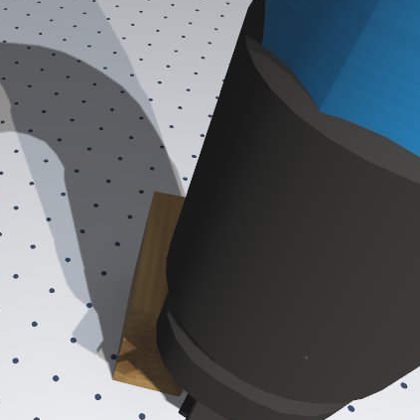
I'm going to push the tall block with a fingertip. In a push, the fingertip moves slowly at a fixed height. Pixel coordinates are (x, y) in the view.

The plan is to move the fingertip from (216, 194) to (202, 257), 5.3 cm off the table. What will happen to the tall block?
It slides, and turns clockwise by about 20° (seen from above).
